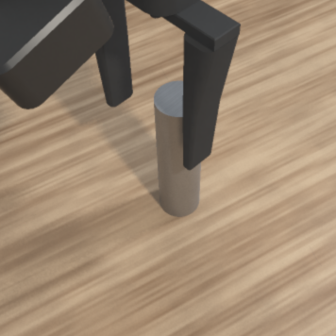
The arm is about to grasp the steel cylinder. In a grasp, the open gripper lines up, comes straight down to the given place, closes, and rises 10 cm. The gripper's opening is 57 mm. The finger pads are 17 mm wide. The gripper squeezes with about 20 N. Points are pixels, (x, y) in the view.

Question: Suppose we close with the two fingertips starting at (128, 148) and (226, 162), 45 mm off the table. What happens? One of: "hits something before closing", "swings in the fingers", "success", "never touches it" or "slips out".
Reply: success
